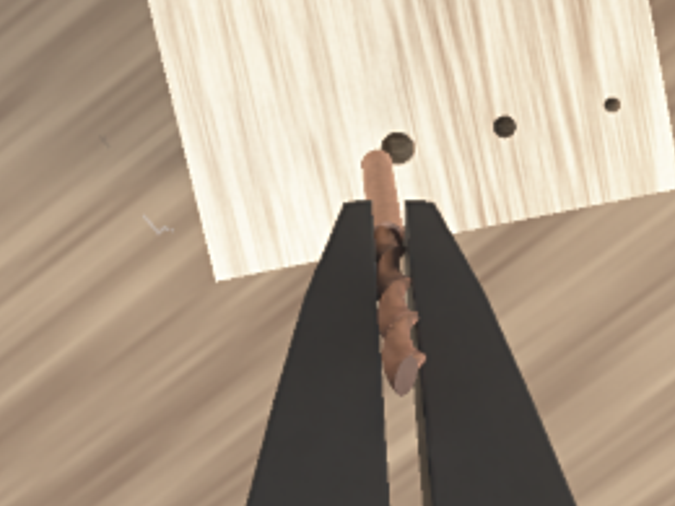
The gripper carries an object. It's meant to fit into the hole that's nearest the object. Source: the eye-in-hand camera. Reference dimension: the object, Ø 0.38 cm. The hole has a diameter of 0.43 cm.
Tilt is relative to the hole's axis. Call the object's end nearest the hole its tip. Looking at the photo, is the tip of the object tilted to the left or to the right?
To the left.
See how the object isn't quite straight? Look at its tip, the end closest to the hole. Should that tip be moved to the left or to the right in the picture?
Right
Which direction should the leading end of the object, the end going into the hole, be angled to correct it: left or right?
right
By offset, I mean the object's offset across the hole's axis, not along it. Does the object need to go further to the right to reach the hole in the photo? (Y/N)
Y
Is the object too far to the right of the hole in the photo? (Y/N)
N
